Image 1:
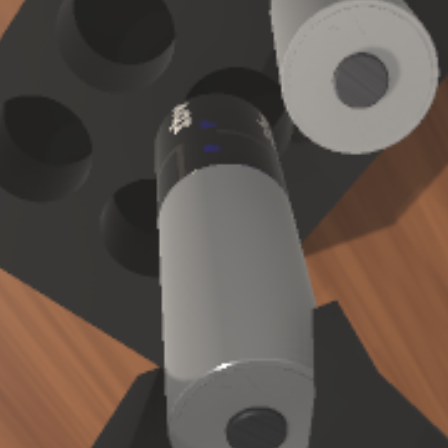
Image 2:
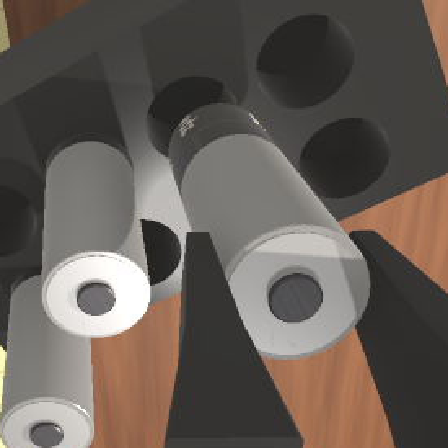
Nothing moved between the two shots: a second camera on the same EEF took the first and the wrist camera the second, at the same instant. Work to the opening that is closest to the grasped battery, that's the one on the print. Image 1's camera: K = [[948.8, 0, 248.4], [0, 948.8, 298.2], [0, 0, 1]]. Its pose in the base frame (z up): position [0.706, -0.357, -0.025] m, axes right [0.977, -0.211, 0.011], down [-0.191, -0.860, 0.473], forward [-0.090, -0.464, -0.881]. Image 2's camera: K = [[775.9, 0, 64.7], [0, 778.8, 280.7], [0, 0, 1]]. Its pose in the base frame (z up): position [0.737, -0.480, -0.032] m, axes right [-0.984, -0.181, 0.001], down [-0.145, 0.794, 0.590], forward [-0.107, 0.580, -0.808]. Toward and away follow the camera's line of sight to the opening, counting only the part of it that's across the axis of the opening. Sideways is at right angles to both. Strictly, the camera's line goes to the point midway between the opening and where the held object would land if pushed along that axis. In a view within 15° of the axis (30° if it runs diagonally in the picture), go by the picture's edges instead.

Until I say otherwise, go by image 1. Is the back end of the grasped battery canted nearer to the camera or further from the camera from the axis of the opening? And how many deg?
Further, 9°
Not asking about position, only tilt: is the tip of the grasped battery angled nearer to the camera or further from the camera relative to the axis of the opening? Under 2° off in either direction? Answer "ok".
Nearer
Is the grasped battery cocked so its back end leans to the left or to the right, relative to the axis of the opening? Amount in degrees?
Right, 5°
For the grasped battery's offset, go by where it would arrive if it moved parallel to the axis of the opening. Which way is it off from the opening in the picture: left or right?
Left
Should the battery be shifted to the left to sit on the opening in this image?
No
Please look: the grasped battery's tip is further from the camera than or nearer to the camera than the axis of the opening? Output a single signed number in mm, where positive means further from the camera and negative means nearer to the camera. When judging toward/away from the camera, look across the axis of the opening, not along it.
+0.5
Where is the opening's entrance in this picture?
[236, 123]
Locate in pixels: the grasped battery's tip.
[214, 147]
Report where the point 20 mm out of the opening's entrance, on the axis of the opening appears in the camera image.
[236, 160]
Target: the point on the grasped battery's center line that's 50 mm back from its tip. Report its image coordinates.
[240, 322]
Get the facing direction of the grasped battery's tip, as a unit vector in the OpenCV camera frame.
[-0.10, -0.60, 0.79]
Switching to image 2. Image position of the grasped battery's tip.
[216, 150]
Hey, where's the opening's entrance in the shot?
[192, 120]
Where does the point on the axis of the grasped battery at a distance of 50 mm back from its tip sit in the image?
[263, 239]
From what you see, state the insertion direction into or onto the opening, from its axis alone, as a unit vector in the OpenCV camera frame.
[0.00, -0.59, 0.81]
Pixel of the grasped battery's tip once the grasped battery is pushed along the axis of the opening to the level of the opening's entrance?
[207, 125]
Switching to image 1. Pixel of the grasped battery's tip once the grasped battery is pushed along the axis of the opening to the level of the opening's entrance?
[215, 125]
